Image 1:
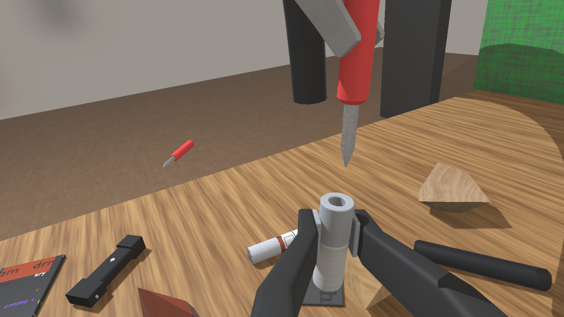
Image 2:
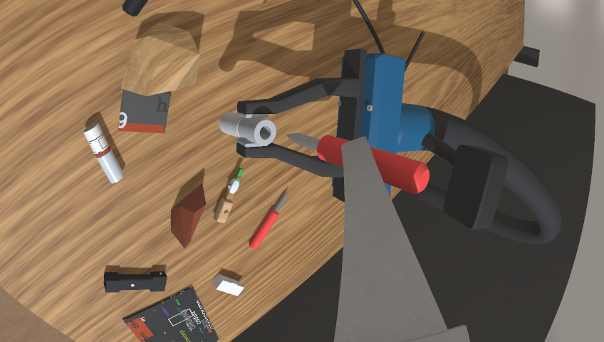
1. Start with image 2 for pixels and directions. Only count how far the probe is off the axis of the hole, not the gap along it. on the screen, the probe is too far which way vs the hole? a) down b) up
b

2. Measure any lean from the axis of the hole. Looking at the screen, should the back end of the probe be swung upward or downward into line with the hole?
upward

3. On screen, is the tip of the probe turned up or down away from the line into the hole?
up

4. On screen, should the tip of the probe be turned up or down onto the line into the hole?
down
